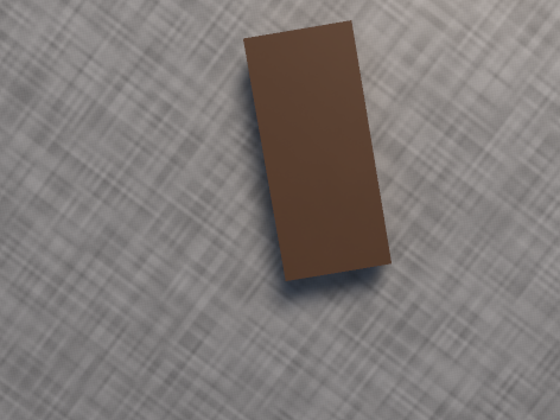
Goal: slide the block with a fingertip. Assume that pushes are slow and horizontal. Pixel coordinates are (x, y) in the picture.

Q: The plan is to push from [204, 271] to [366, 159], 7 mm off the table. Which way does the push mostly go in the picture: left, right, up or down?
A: right

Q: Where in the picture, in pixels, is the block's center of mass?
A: [320, 152]

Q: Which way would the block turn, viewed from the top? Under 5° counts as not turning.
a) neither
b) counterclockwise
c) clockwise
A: b
